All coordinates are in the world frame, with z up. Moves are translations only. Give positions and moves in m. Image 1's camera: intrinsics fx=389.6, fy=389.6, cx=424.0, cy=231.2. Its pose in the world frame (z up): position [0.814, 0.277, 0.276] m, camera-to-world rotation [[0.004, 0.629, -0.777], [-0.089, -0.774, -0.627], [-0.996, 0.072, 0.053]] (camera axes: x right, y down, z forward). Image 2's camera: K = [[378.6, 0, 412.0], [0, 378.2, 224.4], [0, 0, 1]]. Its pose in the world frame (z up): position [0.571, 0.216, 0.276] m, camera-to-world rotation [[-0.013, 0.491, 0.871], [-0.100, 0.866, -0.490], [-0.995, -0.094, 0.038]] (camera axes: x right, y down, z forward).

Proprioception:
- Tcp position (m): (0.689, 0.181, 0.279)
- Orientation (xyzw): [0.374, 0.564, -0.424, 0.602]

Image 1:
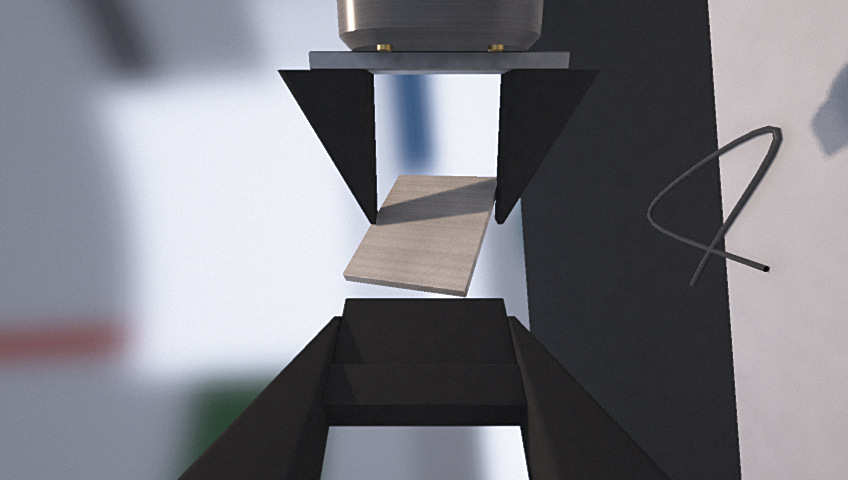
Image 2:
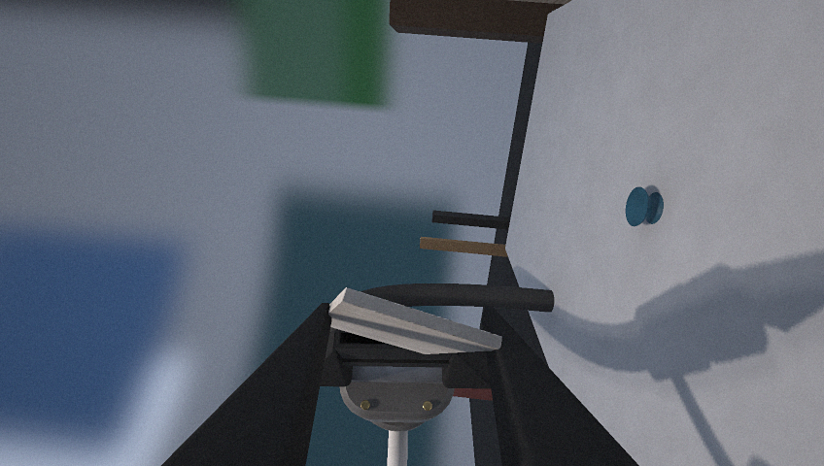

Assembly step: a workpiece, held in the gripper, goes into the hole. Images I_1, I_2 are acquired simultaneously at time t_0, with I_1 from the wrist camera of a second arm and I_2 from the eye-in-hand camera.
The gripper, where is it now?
(0.689, 0.181, 0.279)
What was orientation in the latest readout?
[0.374, 0.564, -0.424, 0.602]
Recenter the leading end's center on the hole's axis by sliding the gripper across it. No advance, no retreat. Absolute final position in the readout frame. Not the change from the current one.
(0.689, 0.180, 0.271)
